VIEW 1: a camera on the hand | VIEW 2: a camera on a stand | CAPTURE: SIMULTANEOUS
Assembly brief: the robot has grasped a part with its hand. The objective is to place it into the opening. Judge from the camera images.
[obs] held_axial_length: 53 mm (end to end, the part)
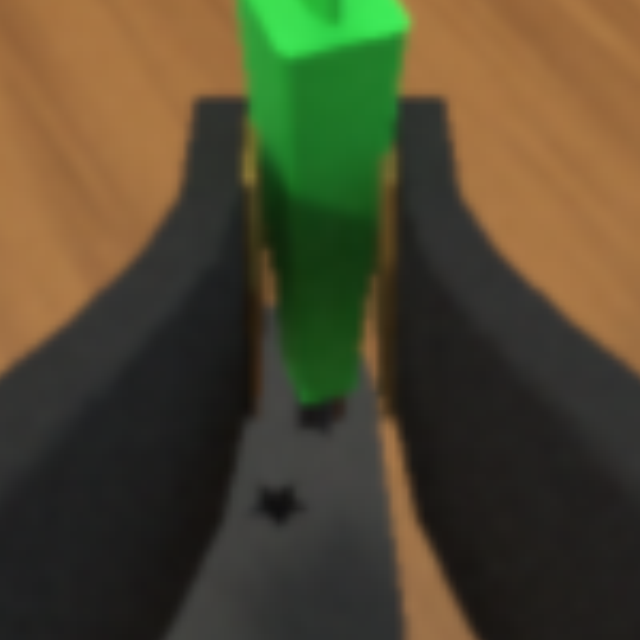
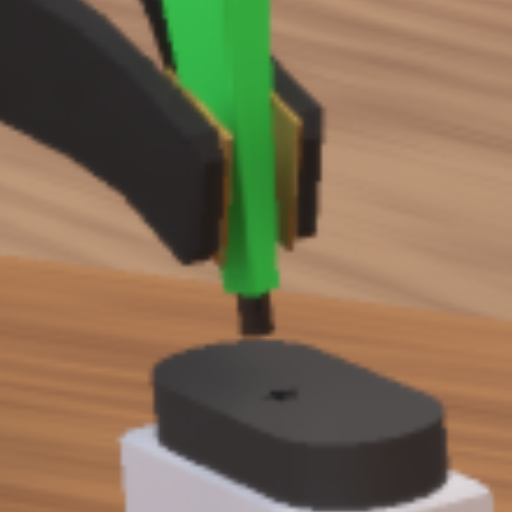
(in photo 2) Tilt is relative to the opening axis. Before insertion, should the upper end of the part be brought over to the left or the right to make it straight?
right
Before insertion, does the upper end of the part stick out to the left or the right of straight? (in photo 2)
left
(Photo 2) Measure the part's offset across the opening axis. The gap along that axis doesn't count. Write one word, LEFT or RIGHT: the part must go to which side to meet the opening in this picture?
RIGHT
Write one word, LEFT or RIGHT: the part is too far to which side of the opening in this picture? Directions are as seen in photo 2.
LEFT
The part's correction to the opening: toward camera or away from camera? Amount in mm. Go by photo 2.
Away from camera, 2.7 mm.
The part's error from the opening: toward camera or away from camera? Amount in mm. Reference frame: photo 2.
Toward camera, 2.7 mm.
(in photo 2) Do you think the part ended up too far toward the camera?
Yes
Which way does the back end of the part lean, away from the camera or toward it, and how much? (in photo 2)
Away from the camera, 2.4 degrees.
